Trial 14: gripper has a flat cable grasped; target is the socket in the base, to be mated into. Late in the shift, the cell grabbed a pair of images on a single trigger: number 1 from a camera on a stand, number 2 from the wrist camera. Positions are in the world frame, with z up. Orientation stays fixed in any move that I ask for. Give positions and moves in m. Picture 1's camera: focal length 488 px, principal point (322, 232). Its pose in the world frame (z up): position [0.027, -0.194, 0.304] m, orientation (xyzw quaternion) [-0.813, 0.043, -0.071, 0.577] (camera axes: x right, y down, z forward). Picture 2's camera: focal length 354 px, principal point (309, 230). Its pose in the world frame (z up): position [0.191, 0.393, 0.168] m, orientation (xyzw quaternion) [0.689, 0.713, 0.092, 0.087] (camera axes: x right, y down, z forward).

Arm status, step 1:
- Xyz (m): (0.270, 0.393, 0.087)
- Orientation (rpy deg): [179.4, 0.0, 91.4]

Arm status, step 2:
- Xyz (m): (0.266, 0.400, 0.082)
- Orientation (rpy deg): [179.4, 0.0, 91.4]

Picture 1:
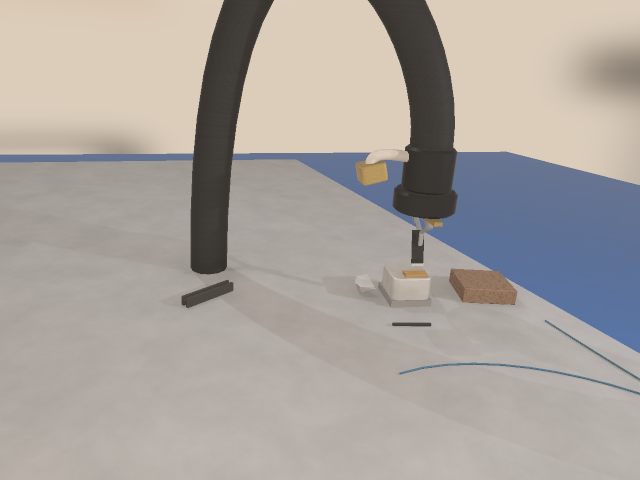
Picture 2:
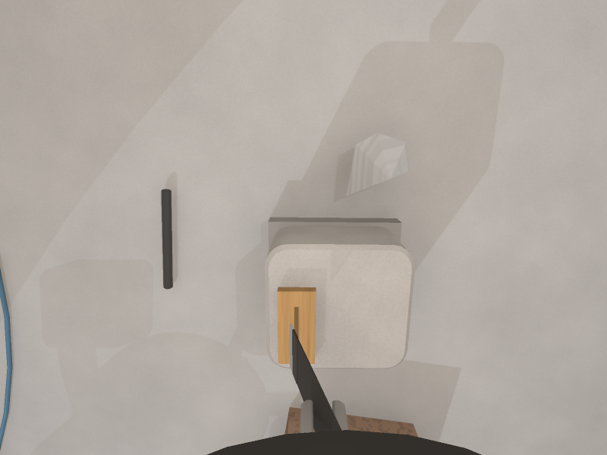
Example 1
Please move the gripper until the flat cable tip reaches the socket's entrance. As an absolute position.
(0.265, 0.402, 0.072)
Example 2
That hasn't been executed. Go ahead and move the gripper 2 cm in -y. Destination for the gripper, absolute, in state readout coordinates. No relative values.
(0.266, 0.380, 0.082)
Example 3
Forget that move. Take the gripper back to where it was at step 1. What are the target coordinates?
(0.270, 0.393, 0.087)
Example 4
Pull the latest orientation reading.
[179.4, 0.0, 91.4]
